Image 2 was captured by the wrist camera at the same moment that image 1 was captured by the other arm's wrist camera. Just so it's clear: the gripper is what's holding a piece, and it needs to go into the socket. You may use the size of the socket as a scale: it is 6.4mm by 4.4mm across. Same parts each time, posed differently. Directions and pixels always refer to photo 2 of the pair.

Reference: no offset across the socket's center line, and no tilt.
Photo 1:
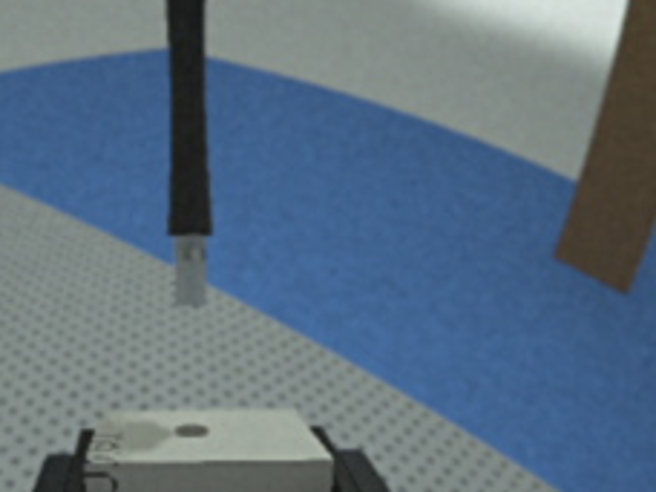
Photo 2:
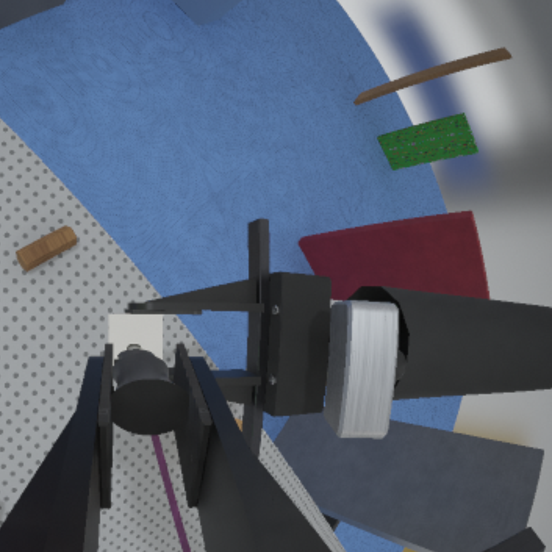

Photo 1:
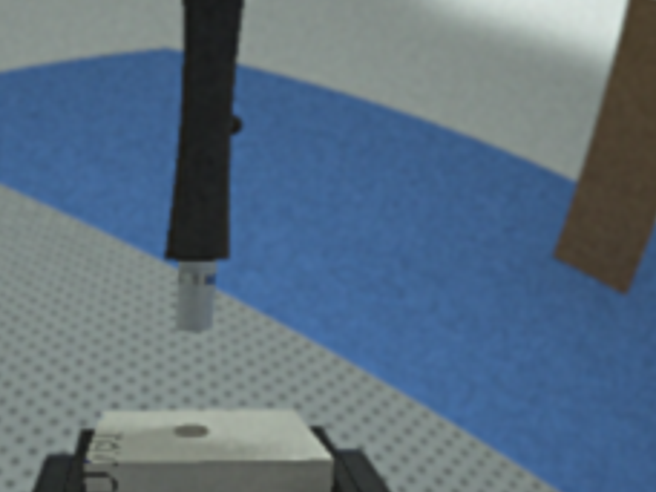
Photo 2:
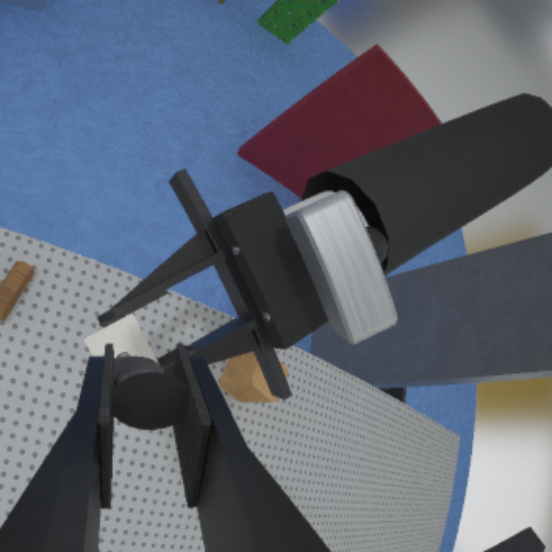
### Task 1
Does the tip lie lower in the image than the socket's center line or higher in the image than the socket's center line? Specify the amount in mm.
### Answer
Higher, 1 mm
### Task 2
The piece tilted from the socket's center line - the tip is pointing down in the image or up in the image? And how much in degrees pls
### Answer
Down, 5 degrees
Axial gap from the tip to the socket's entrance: 13 mm
